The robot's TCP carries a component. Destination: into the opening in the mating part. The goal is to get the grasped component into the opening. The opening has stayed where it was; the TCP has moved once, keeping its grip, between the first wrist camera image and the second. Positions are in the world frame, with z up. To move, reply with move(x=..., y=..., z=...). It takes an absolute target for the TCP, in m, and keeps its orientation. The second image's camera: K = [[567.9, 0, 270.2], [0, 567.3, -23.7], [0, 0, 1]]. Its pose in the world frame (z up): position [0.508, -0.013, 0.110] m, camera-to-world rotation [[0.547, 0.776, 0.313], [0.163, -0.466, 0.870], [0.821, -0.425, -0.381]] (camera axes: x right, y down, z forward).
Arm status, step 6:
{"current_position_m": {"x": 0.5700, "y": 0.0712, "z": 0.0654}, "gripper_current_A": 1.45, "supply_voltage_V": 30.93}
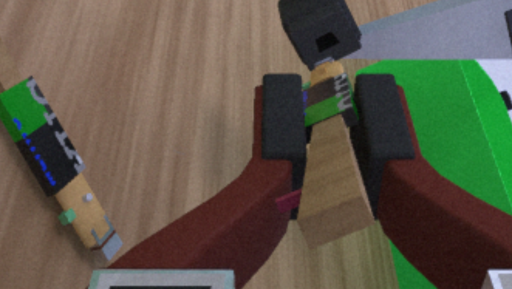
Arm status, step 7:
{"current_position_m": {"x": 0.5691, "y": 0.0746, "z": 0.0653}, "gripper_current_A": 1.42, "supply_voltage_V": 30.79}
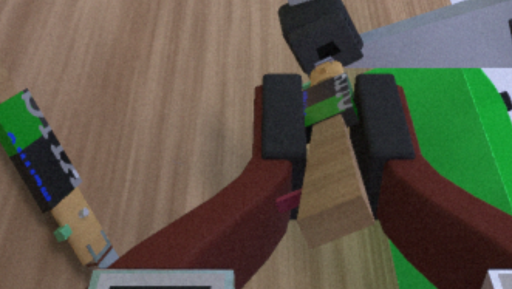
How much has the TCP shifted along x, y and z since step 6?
{"x": -0.0009, "y": 0.0034, "z": -0.0001}

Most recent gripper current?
1.42 A

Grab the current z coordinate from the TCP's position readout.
0.0653 m
